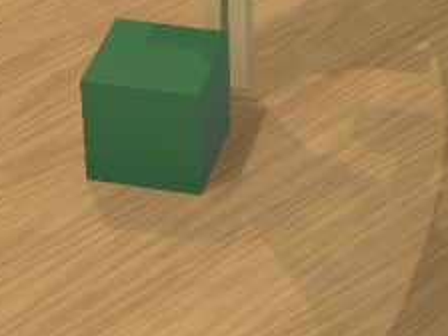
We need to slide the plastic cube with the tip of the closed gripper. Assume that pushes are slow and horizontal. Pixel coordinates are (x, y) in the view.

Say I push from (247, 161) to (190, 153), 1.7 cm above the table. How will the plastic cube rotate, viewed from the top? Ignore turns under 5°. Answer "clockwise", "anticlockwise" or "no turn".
clockwise
